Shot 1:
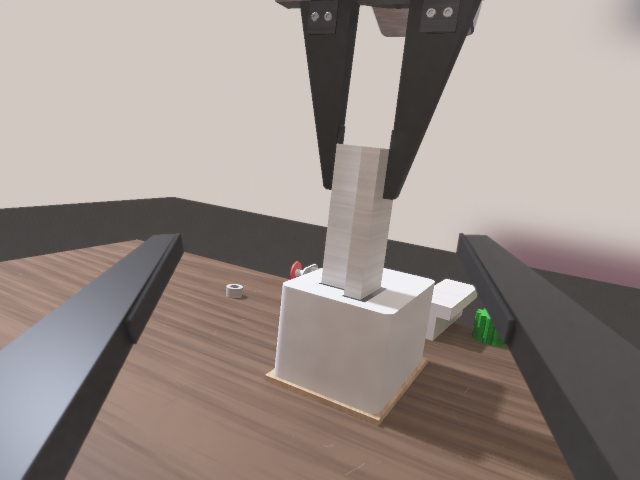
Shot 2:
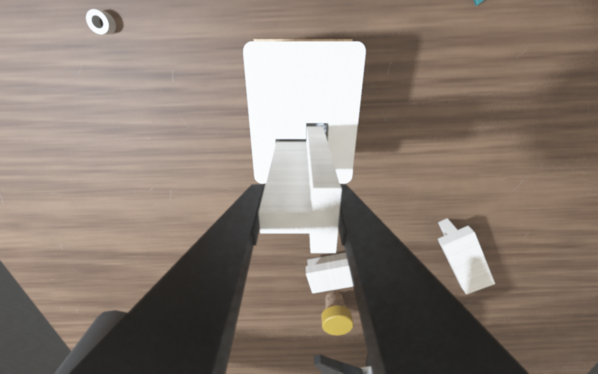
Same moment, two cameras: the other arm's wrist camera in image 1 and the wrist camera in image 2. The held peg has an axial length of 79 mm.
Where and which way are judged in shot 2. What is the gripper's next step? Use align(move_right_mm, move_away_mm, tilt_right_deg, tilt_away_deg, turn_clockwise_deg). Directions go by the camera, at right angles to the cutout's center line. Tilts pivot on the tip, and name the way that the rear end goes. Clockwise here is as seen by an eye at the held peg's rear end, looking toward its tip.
align(1.5, 0.0, 0, 0, 0)
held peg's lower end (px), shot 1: [347, 287]
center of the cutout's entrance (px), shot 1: [349, 287]
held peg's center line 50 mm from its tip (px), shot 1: [358, 199]
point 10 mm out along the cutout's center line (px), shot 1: [351, 271]
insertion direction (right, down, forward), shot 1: [-0.11, 0.97, 0.20]
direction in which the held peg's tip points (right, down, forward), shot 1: [-0.11, 0.97, 0.20]
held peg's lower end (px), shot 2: [299, 149]
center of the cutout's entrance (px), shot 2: [301, 148]
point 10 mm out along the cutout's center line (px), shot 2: [301, 154]
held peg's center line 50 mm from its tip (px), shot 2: [299, 186]
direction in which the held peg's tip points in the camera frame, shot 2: [0.00, -0.48, 0.88]
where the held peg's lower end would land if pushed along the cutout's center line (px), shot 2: [299, 148]
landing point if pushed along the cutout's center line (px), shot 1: [347, 287]
